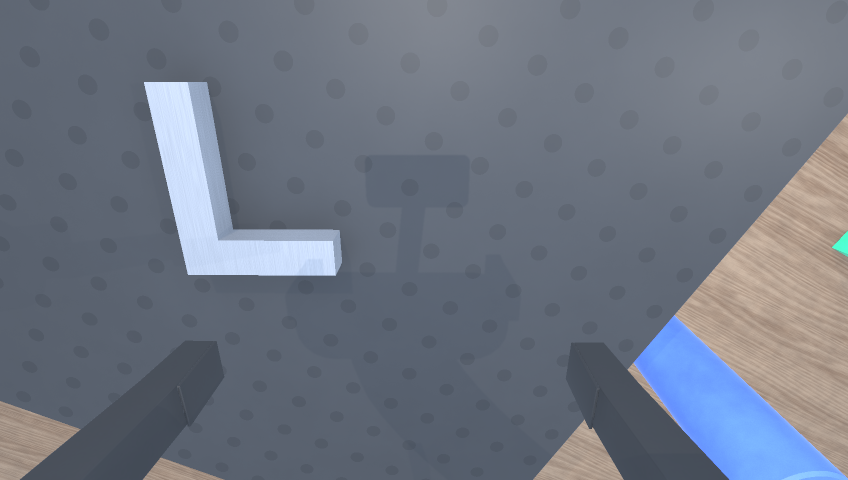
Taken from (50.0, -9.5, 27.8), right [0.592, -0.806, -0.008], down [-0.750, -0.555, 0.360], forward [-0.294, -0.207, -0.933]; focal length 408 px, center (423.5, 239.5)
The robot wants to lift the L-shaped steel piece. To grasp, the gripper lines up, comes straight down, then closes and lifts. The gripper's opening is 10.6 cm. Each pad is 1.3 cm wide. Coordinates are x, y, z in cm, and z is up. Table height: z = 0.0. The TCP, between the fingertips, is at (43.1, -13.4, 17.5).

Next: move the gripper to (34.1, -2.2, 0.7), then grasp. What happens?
It's held firmly, and lifts cleanly.

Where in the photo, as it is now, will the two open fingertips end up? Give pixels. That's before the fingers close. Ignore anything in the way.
(131, 213) and (283, 213)

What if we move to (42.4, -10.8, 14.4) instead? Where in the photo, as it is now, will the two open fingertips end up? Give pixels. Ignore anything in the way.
(187, 282) and (475, 283)

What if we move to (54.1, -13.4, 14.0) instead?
(434, 48) and (784, 48)

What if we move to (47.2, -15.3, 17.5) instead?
(344, 295) and (717, 296)

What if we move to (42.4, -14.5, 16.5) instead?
(254, 370) and (569, 371)

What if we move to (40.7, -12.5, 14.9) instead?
(201, 345) and (483, 346)

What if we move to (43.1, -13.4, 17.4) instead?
(222, 357) and (567, 359)

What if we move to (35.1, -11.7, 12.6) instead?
(159, 389) and (386, 390)
